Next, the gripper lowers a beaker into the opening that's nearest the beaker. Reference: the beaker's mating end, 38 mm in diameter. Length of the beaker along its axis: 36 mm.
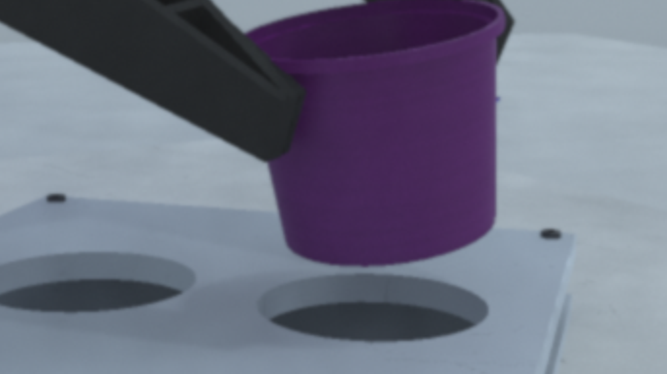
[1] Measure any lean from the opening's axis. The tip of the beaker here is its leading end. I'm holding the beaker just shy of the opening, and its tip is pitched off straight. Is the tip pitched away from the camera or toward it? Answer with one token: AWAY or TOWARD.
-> AWAY

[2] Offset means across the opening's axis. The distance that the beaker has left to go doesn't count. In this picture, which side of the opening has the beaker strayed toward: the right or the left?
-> It has strayed toward the right.

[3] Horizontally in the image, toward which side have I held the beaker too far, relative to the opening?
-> The right.

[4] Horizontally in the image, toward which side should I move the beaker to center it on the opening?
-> The left.

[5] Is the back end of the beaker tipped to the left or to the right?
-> left

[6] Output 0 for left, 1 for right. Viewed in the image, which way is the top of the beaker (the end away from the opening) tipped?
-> 0

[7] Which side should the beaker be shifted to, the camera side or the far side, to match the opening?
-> The camera side, 2.7 mm.

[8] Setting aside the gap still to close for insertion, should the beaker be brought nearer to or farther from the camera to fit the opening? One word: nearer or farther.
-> nearer
